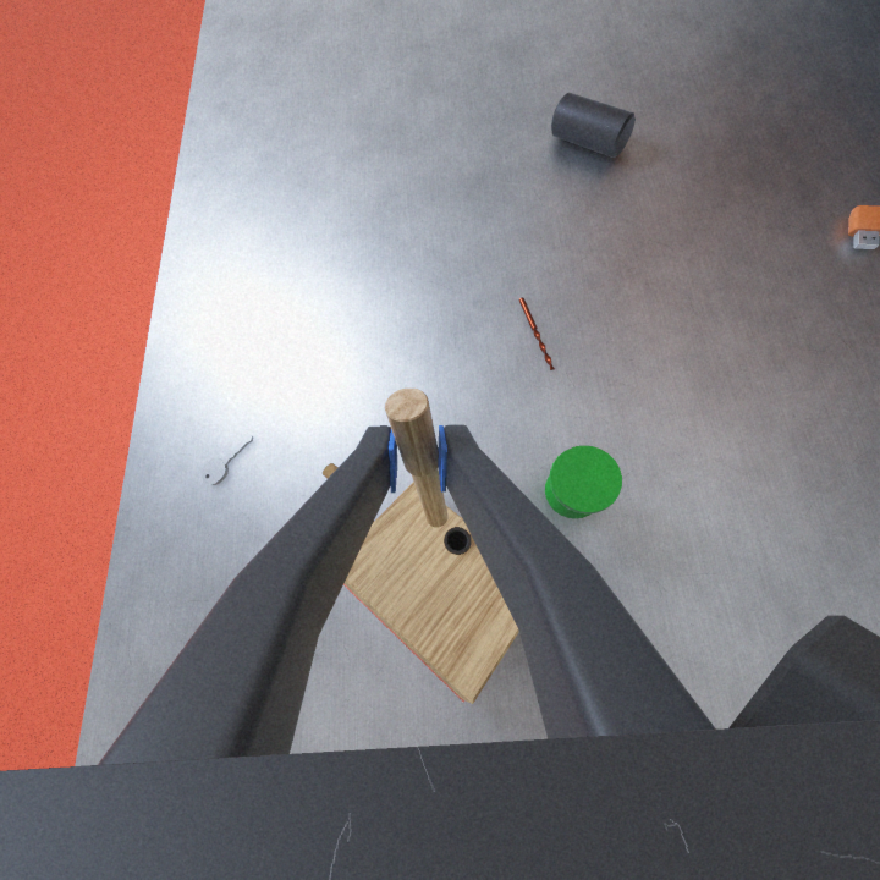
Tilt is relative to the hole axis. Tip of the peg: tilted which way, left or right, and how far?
9.1° to the right
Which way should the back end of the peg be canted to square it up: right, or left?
It should be canted right.
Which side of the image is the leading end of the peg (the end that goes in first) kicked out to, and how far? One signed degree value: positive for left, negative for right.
-9.1°
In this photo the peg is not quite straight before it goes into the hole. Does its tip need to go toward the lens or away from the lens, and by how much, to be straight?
Away from the lens, 1.6°
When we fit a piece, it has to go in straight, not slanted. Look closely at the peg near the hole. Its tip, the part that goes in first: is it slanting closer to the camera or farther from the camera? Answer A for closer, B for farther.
A
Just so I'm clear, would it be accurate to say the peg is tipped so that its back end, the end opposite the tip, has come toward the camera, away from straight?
No
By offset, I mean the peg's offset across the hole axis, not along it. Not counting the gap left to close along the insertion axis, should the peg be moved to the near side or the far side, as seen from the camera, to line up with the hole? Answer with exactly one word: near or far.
far
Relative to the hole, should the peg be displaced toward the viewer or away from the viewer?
Away from the viewer
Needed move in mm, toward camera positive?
-3.0 mm
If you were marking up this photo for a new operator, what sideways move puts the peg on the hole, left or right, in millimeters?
Right, 13.3 mm
